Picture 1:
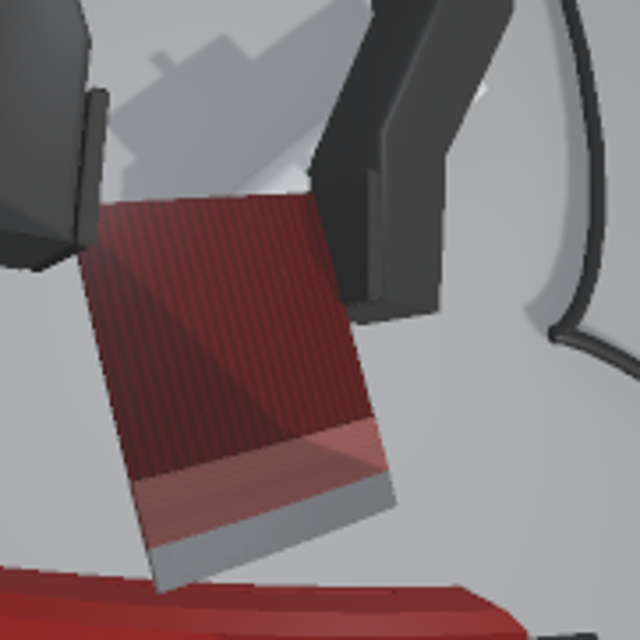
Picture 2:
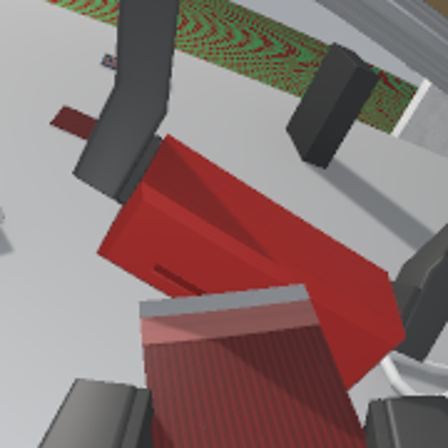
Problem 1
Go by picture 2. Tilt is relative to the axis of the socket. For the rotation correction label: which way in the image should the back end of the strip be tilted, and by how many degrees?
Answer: Left, 16°

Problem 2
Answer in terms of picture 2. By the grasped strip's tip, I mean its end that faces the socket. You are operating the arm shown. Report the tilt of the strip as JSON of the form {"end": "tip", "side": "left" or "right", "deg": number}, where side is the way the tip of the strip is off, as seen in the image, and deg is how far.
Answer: {"end": "tip", "side": "left", "deg": 16}

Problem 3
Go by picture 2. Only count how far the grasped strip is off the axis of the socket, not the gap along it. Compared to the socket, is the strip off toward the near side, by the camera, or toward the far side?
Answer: Toward the near side, 7.0 mm.

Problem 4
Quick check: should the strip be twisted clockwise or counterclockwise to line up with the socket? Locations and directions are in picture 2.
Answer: clockwise

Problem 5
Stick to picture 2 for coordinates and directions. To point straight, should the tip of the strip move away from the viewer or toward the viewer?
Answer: away

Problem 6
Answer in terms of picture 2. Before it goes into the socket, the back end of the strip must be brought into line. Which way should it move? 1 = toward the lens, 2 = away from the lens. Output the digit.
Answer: 1
